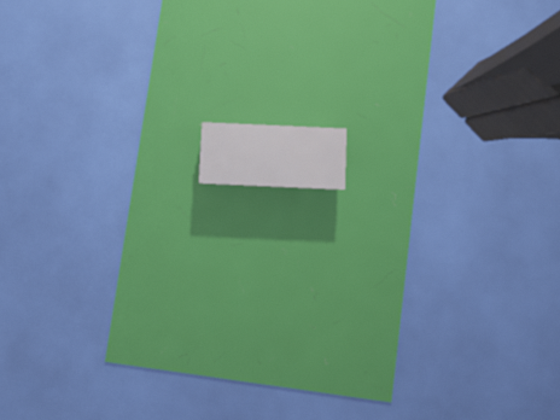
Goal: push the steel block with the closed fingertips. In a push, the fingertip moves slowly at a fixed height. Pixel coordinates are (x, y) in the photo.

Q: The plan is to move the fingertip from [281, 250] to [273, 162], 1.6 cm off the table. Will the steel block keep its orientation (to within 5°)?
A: Yes
